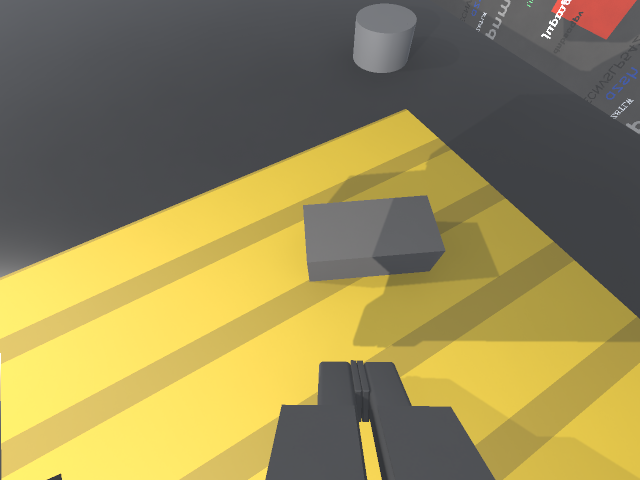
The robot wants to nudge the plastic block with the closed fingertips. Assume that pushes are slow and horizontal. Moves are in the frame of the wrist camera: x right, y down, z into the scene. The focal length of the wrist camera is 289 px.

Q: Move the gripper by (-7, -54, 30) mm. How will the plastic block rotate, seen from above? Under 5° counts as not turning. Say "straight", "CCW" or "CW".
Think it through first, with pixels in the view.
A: The push goes from (356, 373) to (335, 241).
In the view, it goes mostly up.
The center of mass is at (367, 239). Projected to the push's height, it's at (368, 235).
The push's line passes left of the center of mass.
Pushing up, left of the center of mass, turns it clockwise.
Answer: CW

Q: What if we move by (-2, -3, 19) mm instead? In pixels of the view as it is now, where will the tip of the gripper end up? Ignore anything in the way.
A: (346, 349)

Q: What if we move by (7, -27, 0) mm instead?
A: (373, 306)

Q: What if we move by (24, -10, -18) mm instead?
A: (432, 369)

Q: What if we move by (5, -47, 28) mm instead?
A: (358, 253)
